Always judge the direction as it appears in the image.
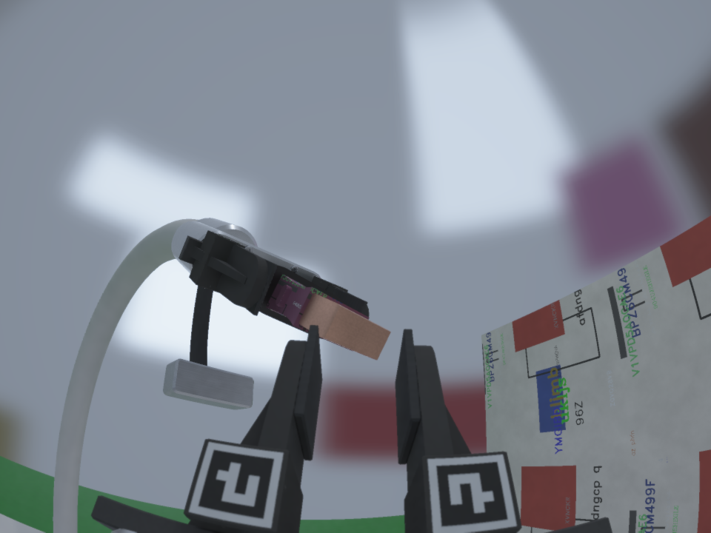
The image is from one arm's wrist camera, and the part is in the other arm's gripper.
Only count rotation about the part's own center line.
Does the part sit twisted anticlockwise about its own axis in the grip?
no
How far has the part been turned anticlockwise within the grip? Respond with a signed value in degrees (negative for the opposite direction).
-6
